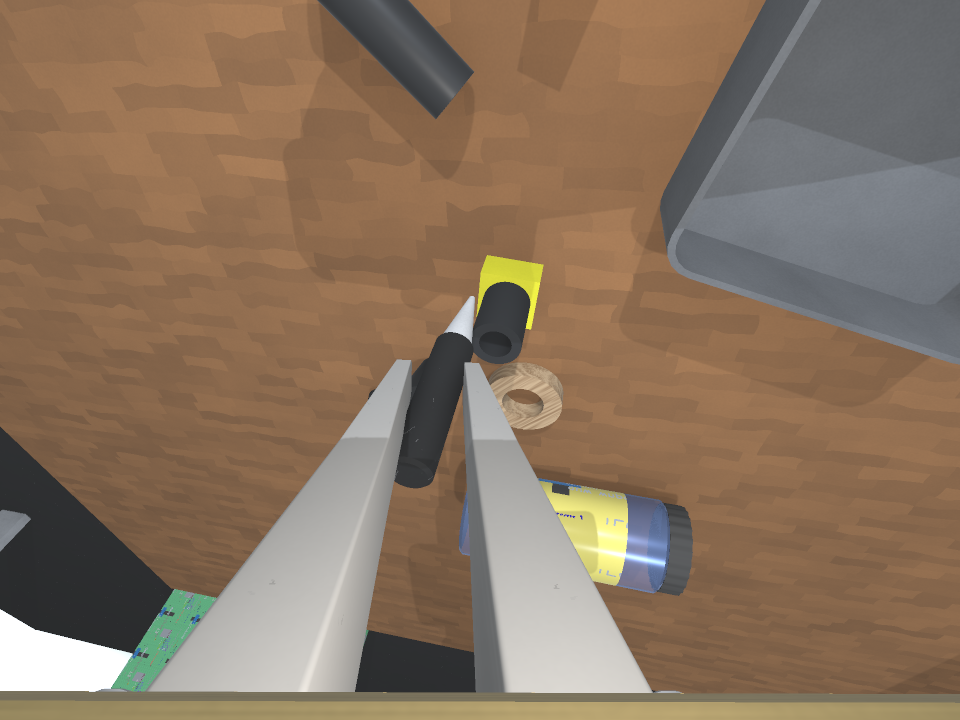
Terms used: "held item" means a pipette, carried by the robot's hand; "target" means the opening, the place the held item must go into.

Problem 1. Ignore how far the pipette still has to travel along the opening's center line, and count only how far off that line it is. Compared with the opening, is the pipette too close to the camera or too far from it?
Too close
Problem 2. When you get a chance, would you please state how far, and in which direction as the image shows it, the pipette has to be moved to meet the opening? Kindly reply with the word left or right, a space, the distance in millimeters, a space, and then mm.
right 14 mm
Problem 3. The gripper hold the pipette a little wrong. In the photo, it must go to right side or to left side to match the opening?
Right side
